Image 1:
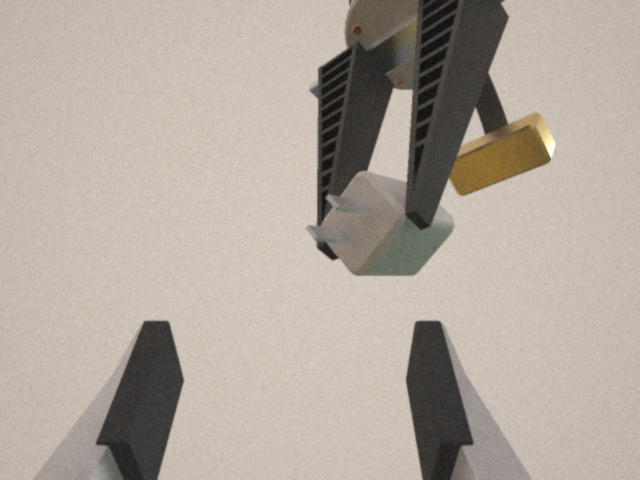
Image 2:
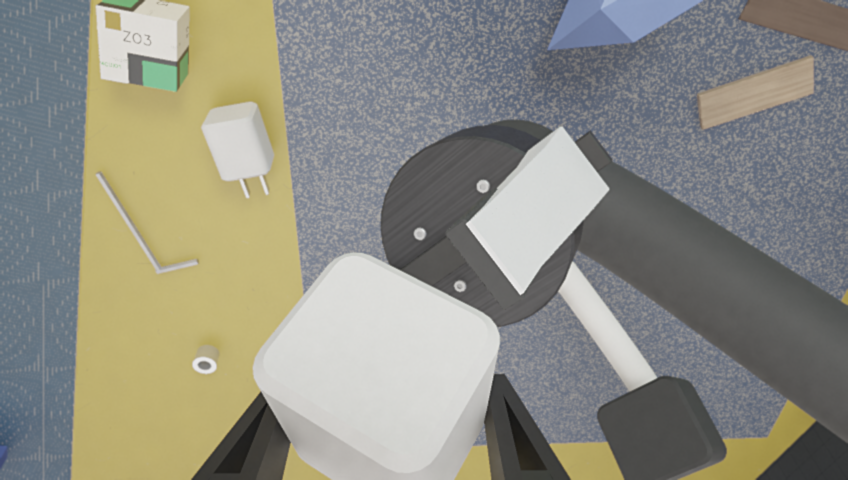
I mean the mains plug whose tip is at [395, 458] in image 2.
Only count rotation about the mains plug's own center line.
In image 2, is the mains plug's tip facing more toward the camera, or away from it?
away
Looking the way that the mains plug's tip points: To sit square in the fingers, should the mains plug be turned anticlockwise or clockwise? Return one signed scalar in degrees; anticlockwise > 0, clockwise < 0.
+31
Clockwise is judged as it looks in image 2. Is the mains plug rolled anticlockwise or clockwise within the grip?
clockwise
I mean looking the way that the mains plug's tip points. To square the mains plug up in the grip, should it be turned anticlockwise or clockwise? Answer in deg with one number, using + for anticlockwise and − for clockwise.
+31
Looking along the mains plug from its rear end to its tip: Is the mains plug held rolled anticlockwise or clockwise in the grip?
clockwise
